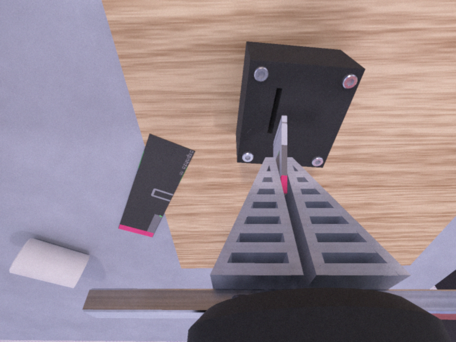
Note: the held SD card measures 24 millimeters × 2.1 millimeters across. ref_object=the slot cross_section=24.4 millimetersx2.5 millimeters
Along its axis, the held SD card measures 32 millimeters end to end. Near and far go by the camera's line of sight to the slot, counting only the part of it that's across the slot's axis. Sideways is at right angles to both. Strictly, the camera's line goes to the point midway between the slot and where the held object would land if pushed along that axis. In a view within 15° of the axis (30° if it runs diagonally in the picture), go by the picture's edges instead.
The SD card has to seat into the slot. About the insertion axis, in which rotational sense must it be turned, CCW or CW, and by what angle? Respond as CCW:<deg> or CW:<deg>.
CW:5
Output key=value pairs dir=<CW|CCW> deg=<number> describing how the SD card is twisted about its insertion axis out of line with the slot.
dir=CCW deg=5
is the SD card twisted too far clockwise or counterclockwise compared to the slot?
counterclockwise
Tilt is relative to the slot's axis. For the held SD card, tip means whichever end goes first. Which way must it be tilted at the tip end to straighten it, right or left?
left
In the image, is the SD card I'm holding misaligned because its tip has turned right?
Yes
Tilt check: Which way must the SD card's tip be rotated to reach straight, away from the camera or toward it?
The tip must be rotated 27° away from the camera.
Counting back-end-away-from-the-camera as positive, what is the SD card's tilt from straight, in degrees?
27 degrees
